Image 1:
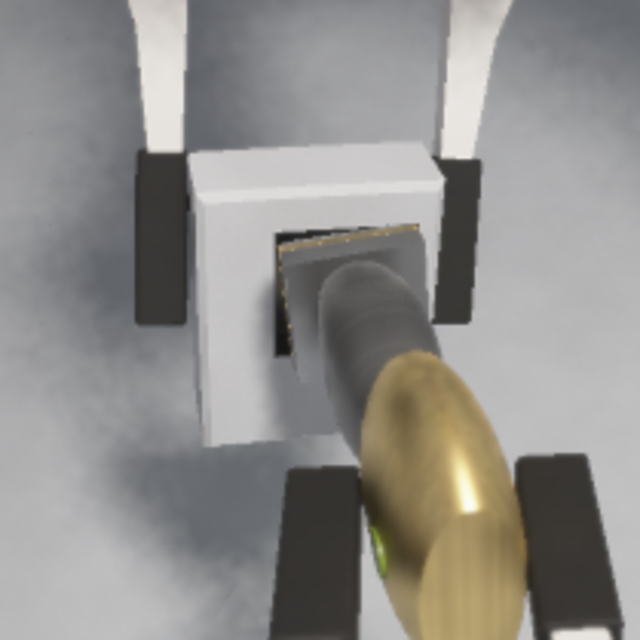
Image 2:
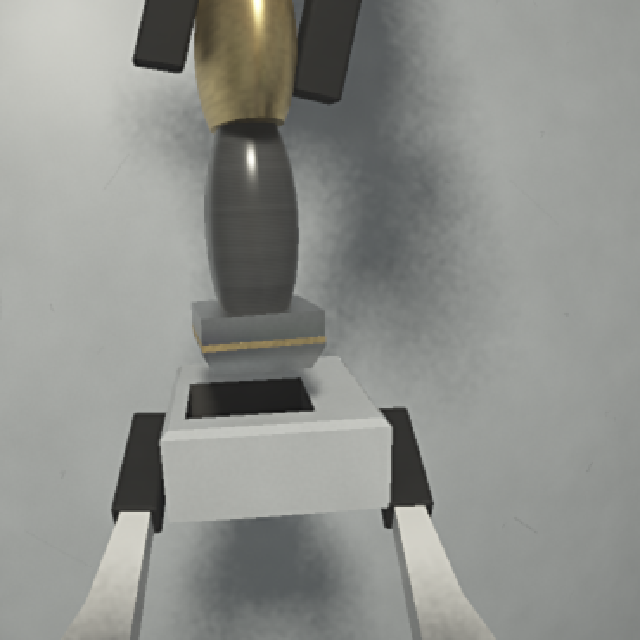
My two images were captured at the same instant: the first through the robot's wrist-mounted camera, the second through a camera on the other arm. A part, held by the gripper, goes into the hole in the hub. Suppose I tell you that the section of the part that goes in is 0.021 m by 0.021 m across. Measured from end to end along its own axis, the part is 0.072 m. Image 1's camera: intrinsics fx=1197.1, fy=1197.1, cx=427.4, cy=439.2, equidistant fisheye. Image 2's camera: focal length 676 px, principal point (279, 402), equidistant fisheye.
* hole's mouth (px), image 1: (345, 291)
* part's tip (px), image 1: (347, 280)
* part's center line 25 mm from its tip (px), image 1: (381, 368)
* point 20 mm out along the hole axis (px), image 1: (370, 357)
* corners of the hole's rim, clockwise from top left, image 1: (274, 232), (419, 224), (410, 346), (273, 357)
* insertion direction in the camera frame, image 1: [-0.25, -0.60, 0.76]
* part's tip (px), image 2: (255, 361)
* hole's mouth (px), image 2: (247, 396)
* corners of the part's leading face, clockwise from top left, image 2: (205, 355), (290, 348), (311, 368), (215, 376)
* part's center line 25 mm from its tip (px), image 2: (249, 225)
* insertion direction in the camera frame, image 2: [0.04, 0.95, 0.30]
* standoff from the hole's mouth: 8.8 mm
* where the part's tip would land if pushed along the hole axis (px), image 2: (258, 407)
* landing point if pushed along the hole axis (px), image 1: (336, 253)
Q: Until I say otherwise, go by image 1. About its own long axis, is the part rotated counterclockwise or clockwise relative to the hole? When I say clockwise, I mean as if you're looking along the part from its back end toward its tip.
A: counterclockwise
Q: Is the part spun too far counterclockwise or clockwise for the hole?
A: Counterclockwise
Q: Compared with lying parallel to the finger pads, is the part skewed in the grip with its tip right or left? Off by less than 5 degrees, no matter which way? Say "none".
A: left
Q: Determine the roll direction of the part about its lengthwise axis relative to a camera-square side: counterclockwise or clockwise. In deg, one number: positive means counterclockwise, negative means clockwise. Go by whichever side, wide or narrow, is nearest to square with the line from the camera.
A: -14
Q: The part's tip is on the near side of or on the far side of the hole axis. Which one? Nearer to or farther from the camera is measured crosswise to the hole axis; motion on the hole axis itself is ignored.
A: near side
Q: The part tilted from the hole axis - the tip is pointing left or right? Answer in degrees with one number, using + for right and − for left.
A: 0
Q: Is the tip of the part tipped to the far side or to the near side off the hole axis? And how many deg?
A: 0 degrees
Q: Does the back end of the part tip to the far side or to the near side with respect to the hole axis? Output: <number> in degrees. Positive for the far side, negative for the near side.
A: 0
